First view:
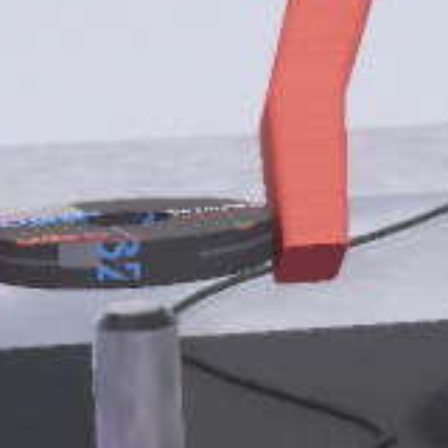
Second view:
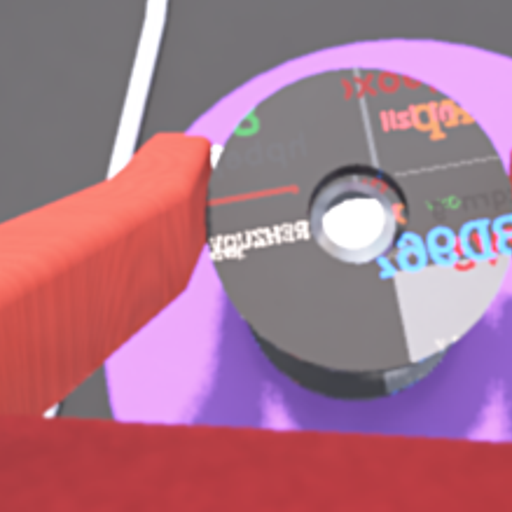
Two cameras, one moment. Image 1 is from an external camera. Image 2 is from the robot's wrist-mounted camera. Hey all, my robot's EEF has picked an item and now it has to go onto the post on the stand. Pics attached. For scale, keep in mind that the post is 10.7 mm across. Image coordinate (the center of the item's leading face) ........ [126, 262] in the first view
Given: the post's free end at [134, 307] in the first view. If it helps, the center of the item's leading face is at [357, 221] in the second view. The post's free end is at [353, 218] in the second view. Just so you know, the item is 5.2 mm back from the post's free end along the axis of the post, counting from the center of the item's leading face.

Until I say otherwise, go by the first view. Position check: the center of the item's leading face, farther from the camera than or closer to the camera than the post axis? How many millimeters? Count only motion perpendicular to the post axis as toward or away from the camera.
Farther, 1.7 mm

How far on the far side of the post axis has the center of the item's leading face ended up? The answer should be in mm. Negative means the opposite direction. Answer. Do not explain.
1.7

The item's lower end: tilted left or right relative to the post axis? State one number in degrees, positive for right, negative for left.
1

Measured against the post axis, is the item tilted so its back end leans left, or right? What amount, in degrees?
Left, 1 degree

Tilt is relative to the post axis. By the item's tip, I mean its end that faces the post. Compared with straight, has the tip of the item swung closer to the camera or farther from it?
closer

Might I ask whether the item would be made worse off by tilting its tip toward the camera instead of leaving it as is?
Yes

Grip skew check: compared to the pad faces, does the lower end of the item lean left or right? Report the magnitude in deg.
Right, 1 degree
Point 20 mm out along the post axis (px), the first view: [126, 143]
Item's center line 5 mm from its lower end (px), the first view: [124, 221]
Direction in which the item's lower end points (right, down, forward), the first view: [0.05, 0.98, 0.20]
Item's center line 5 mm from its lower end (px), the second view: [357, 213]
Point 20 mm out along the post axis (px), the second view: [353, 171]
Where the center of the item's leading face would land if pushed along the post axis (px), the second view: [357, 232]
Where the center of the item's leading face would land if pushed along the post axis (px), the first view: [128, 304]

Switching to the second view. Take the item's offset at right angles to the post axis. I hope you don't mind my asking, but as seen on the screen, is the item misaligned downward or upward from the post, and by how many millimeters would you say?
Downward, 1.8 mm
